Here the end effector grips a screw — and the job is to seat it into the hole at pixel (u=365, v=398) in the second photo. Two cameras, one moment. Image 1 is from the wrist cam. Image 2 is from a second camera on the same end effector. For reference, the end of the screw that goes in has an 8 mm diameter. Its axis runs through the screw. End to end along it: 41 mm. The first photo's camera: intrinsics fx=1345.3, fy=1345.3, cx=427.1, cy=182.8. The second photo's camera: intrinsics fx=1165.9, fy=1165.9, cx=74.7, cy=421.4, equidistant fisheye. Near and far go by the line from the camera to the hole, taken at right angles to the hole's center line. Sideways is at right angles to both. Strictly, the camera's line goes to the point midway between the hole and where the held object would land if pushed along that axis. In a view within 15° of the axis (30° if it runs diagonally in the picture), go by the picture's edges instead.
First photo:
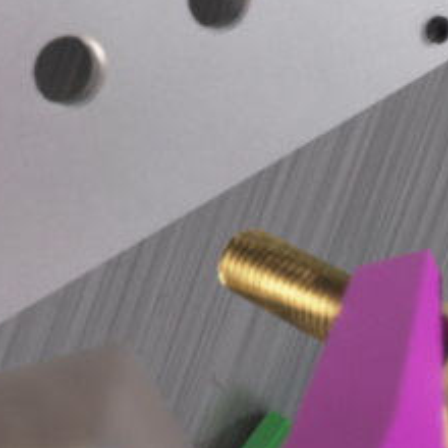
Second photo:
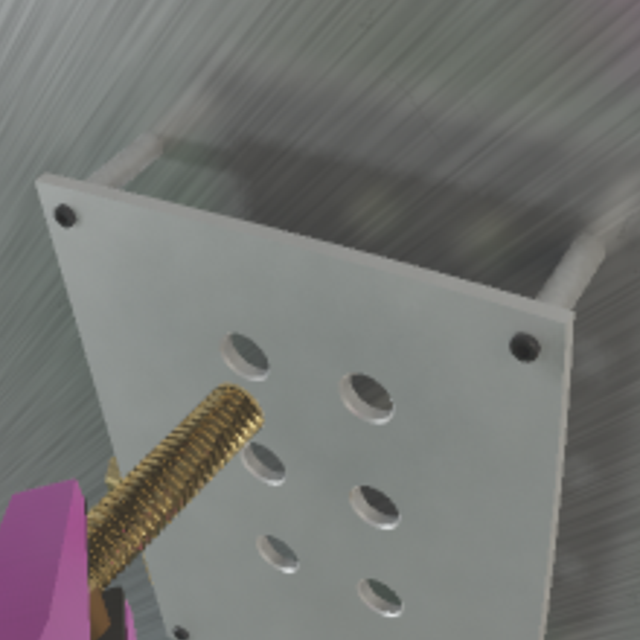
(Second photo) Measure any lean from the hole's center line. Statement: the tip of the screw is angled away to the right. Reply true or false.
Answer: true
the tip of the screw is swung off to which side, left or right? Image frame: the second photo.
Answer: right
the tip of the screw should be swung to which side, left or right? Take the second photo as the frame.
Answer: left
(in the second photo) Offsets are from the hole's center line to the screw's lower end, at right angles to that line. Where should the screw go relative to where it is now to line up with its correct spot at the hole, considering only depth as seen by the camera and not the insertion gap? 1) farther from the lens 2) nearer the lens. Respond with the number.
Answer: 1
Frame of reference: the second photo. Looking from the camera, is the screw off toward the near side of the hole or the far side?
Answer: Near side
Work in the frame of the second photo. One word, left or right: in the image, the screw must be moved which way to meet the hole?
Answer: right
